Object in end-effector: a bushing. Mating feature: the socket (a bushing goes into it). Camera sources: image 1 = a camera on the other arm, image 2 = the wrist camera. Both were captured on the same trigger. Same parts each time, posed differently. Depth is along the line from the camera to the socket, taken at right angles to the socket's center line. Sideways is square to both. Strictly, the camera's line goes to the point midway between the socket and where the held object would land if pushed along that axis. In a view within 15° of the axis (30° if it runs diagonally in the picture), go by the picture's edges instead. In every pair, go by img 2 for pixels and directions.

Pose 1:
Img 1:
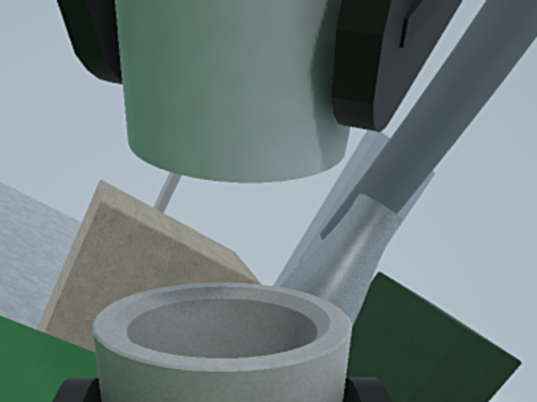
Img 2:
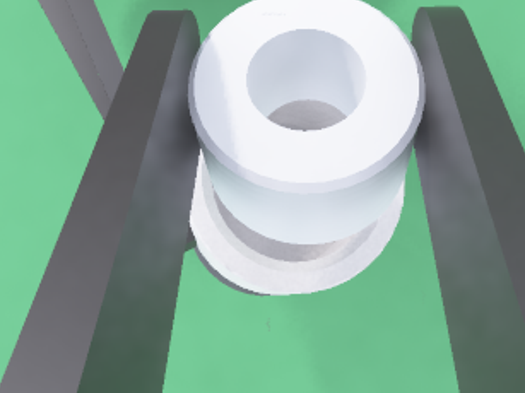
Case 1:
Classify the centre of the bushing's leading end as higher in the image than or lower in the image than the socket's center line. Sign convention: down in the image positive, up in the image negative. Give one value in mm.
0
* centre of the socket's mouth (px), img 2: (296, 172)
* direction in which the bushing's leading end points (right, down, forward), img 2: [0.01, 0.59, 0.81]
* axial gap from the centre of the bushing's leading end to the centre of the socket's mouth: 28 mm

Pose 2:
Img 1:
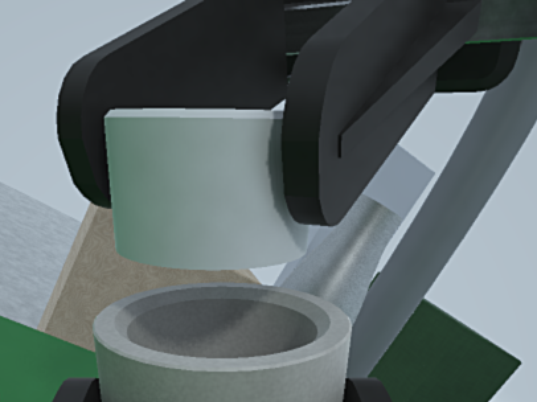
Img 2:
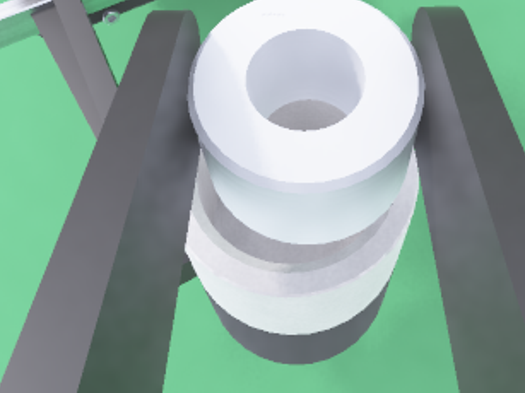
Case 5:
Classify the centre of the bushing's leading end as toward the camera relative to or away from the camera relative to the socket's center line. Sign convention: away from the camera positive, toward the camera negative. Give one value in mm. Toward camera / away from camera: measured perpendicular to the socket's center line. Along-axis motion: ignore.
-2
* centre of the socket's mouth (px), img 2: (291, 163)
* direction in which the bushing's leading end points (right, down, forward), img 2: [0.02, 0.59, 0.81]
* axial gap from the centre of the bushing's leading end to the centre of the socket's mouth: 12 mm

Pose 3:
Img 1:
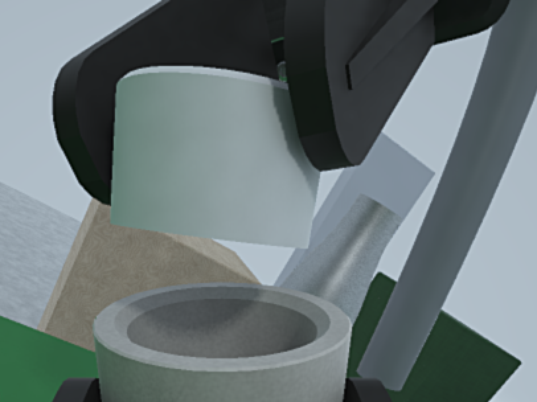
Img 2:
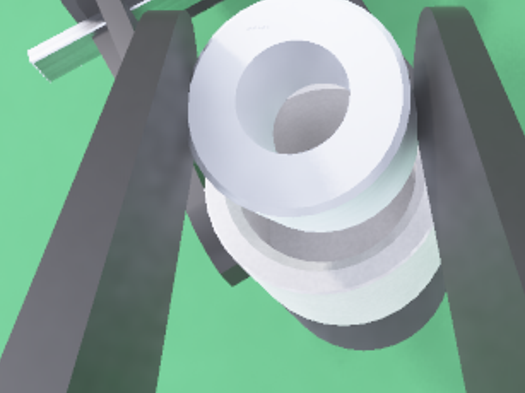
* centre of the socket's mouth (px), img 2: (322, 164)
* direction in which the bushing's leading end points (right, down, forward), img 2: [0.22, 0.38, 0.90]
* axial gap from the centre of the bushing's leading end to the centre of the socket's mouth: 14 mm

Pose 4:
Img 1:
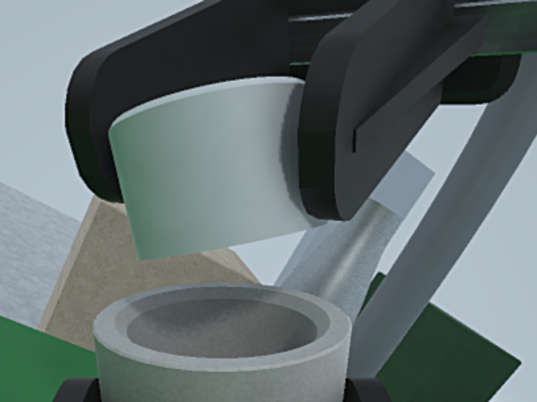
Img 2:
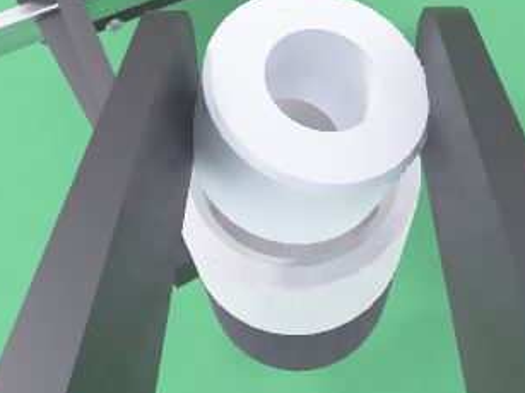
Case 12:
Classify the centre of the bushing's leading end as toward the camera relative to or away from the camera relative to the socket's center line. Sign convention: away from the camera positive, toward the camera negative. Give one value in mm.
-3
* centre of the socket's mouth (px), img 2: (294, 160)
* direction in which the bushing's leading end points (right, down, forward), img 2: [-0.22, 0.58, 0.79]
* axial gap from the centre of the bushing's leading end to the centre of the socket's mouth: 13 mm

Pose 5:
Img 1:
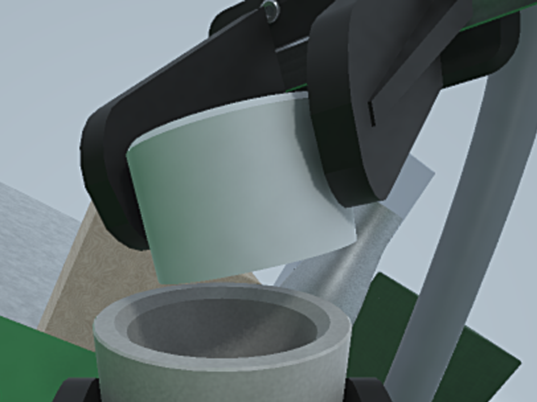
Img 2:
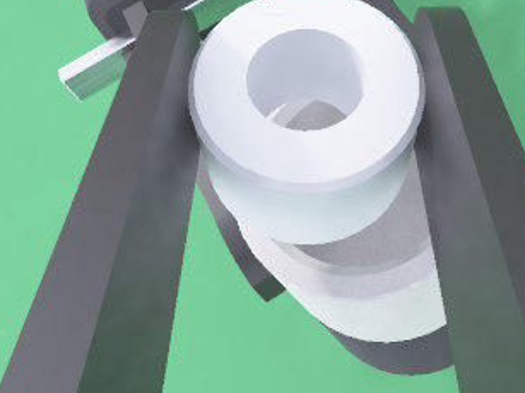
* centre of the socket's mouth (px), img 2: (355, 163)
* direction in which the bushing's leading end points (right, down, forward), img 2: [0.01, 0.59, 0.81]
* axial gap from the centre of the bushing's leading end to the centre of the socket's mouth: 10 mm
